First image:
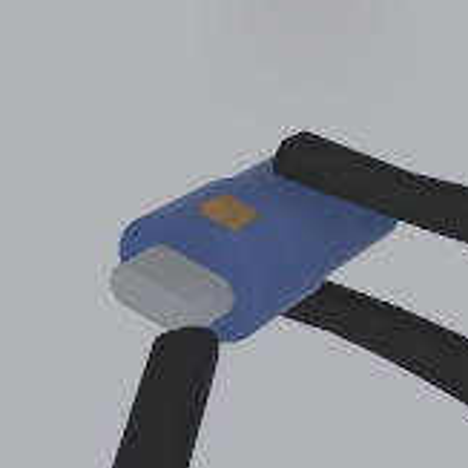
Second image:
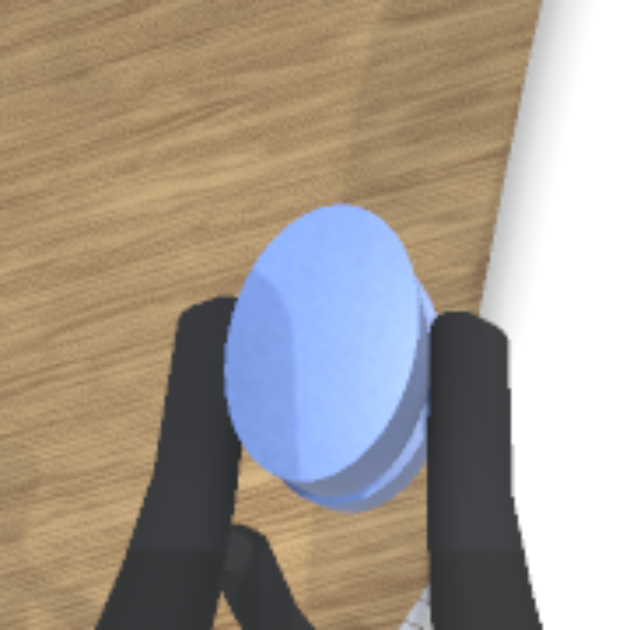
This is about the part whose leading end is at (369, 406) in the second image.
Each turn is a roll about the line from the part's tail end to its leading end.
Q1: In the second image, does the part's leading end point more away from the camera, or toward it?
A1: Away
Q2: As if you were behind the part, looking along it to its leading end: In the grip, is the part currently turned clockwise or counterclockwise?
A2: Clockwise
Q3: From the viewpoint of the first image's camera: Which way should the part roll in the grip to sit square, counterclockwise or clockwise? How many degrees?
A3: 10° clockwise
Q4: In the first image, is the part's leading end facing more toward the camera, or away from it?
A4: Toward
